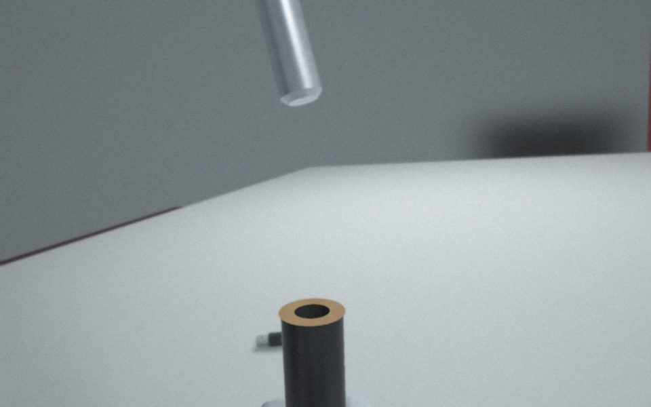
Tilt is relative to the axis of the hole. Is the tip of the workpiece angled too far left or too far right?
Too far right
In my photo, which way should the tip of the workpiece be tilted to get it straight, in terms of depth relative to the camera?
Away from the camera
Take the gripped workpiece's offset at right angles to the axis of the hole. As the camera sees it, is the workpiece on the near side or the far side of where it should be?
the near side
